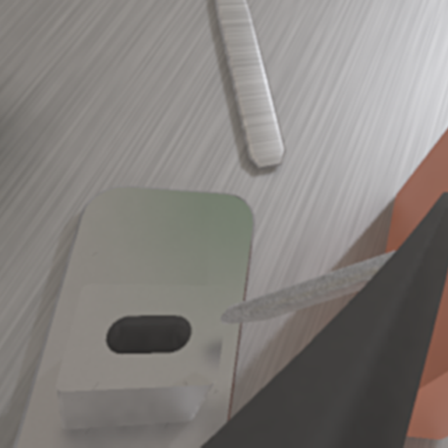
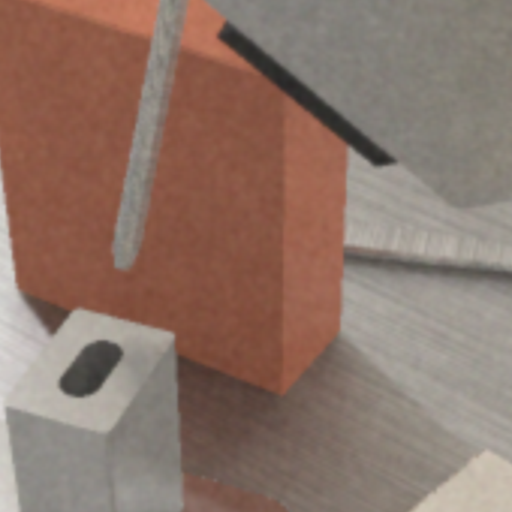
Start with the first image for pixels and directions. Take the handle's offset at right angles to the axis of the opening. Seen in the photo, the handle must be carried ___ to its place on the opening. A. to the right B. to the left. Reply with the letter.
B

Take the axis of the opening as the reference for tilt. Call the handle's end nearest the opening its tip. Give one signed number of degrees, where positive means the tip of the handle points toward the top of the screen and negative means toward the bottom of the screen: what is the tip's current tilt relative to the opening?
-5

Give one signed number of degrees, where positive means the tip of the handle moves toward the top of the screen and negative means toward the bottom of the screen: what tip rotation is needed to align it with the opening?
5

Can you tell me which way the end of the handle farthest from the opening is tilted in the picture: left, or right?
Right

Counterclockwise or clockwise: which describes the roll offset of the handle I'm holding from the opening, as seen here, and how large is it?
Counterclockwise, 13°.

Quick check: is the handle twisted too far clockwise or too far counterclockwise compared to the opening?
counterclockwise

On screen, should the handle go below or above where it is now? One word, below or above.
below

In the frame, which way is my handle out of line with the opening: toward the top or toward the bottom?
top

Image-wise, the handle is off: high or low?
High
